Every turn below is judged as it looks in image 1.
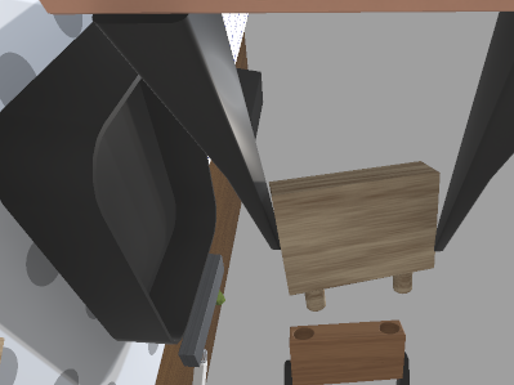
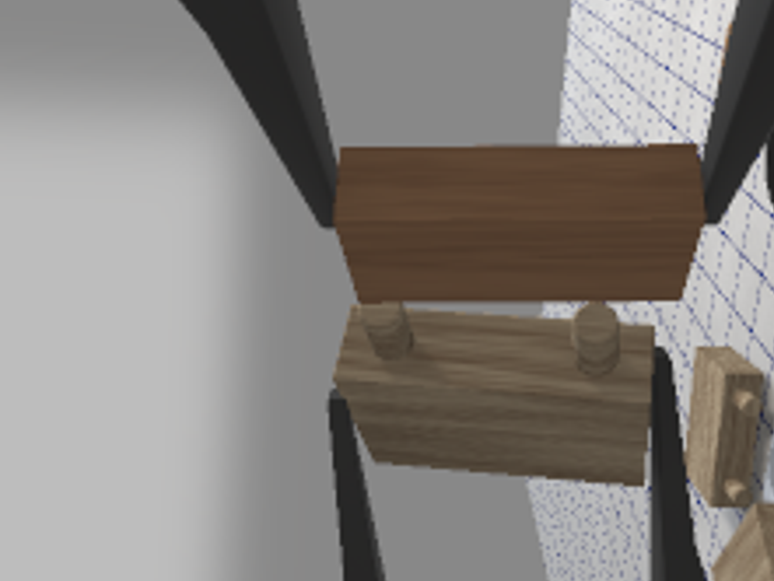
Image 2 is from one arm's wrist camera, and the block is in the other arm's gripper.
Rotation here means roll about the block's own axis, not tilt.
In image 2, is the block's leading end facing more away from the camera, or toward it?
toward
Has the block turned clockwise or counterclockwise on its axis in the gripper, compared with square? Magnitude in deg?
15° counterclockwise
